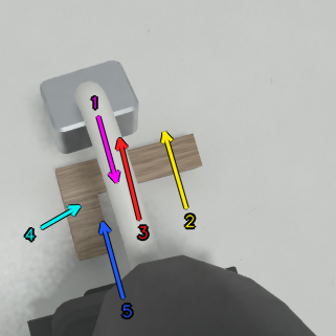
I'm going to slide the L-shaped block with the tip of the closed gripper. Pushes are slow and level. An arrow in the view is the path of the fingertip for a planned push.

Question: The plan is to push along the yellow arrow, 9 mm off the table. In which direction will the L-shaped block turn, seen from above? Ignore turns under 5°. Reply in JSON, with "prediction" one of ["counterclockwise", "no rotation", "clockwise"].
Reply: {"prediction": "counterclockwise"}
